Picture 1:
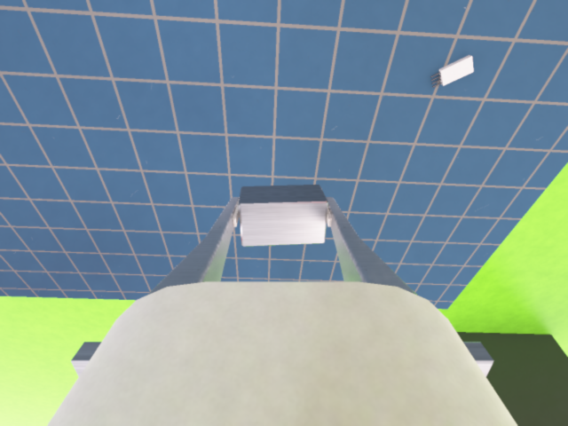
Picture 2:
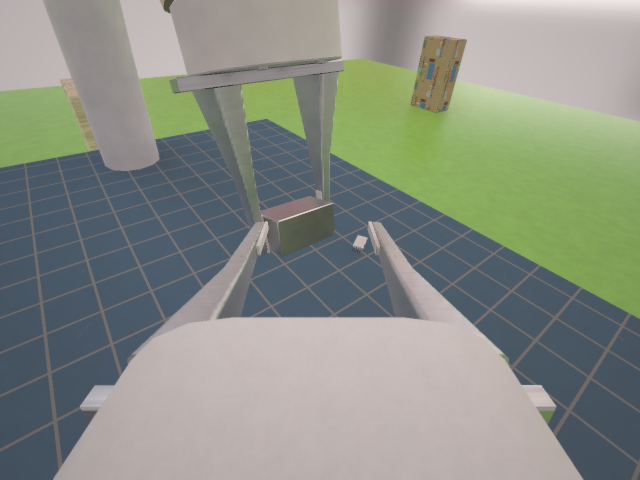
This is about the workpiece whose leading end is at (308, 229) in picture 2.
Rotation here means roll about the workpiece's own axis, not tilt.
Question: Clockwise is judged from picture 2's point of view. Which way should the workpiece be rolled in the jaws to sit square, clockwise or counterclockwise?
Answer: Counterclockwise
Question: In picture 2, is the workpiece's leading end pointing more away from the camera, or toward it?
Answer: Toward
